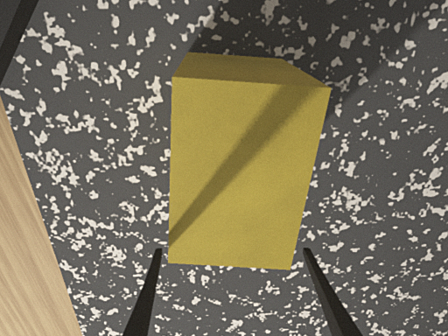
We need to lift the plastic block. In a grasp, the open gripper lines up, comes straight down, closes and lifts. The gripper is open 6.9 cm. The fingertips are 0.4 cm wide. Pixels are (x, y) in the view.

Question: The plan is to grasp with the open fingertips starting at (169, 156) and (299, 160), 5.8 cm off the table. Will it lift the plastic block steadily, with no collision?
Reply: Yes
